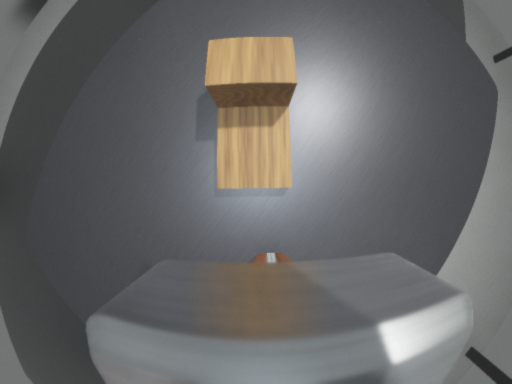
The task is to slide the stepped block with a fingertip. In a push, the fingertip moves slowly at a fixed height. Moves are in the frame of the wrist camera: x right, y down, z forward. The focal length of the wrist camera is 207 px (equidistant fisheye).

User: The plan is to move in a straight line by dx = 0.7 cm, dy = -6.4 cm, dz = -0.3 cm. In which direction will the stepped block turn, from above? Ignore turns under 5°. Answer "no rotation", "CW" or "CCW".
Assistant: CCW
